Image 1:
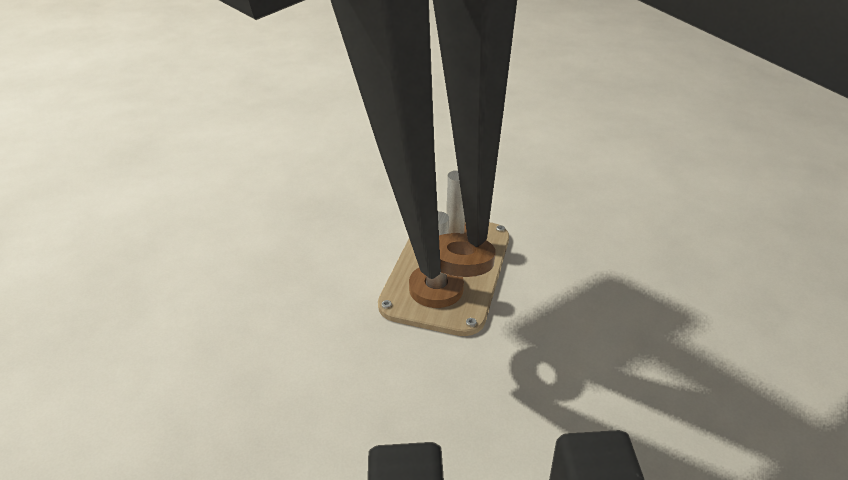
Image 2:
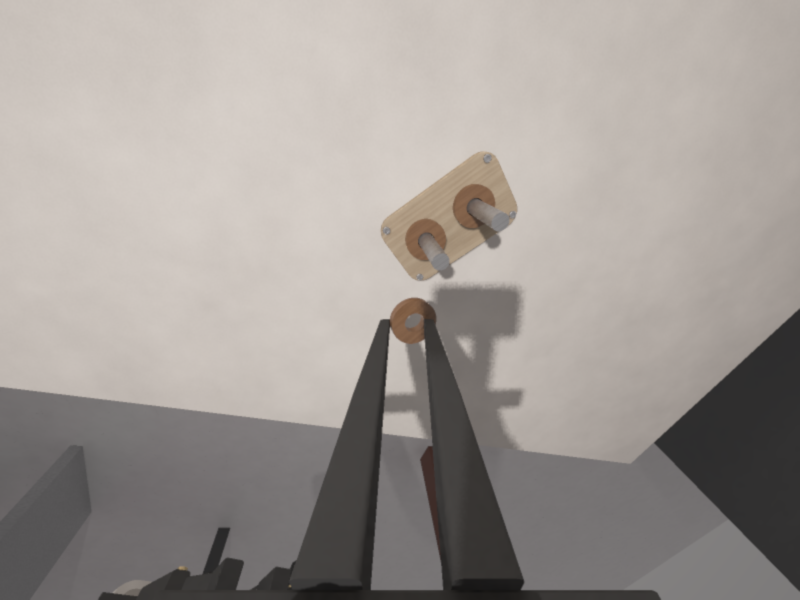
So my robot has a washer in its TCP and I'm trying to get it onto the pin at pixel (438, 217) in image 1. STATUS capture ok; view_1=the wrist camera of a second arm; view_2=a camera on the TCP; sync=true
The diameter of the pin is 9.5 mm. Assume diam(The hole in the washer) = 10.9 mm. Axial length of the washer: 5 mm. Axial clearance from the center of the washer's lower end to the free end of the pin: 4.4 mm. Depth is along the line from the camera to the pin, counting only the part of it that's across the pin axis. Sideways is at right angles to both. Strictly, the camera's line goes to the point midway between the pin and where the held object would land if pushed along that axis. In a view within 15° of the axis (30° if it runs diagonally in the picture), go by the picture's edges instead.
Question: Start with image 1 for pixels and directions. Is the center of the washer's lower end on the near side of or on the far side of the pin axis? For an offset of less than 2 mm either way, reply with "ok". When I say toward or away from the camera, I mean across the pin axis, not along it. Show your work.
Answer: Image 1: leading end at (460, 260), pin at (438, 217)
Image 2: leading end at (411, 318), pin at (440, 262)
Let g be the gap along the axis, d the offset away from image 1's camera, and s the offset to the right in image 1
s ≈ 9.6 mm
In image 1 it looks -15.9 mm out along the axis: 0.81 g + 0.58 d - 0.01 s = -15.9
In image 2 it looks -30.7 mm across the axis (right is positive): 0.98 d + 0.2 s = -30.7
Solving: g = 4.3 mm, d = -33.3 mm
So: Near side
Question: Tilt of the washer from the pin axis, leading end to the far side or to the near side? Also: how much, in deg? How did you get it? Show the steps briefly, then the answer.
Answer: If it were straight, the washer would be seen about 50° from end-on
It's seen about 62° from end-on
Its back end leans 62 - 50 = 12° to the far side, so its leading end points to the near side
So: Near side, 12 degrees
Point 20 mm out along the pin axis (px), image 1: (439, 177)
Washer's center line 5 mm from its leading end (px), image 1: (461, 248)
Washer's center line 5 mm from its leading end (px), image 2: (414, 322)
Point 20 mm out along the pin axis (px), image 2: (451, 277)
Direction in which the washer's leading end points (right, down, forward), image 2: [-0.31, -0.36, 0.88]
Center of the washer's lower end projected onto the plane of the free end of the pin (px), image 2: (410, 314)
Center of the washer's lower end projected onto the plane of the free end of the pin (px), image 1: (459, 269)
